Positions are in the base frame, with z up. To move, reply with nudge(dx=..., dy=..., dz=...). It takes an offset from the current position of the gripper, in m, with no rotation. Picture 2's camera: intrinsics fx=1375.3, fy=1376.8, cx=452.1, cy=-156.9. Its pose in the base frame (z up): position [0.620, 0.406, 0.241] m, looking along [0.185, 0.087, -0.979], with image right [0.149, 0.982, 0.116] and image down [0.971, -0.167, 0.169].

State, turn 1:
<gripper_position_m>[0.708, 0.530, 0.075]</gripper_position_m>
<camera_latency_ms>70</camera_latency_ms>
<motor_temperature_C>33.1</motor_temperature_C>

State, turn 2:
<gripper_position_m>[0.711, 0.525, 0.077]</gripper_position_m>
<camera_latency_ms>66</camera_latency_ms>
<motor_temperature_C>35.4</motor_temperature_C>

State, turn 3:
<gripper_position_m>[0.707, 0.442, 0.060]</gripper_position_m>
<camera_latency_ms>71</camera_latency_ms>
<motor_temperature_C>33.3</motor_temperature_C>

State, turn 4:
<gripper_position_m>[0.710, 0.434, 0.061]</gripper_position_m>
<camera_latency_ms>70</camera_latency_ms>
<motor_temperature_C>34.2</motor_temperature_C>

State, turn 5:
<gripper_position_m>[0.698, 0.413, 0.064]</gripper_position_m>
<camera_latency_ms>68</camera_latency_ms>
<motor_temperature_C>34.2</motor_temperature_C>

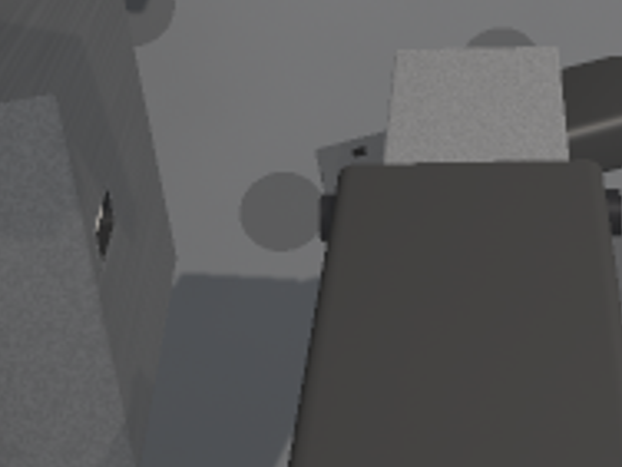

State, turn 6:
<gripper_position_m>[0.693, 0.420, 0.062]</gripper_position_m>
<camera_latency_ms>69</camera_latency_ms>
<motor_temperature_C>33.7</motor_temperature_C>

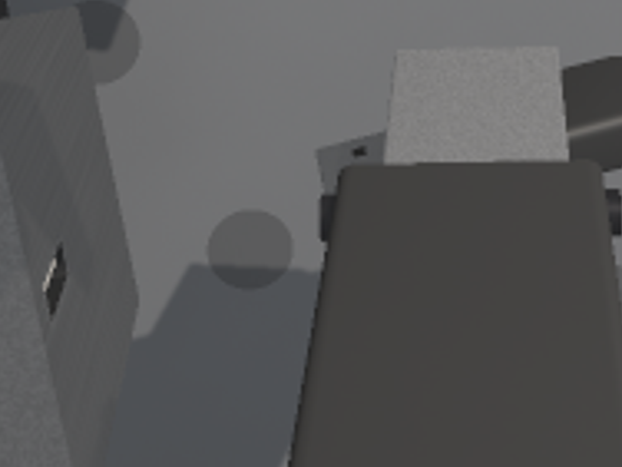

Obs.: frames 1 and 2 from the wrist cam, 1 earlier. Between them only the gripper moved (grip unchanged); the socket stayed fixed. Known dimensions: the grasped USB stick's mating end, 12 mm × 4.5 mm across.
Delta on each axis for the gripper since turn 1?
[-0.015, -0.110, -0.013]
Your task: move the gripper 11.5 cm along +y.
nudge(dx=0.000, dy=0.115, dz=0.000)
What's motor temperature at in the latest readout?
33.7 C
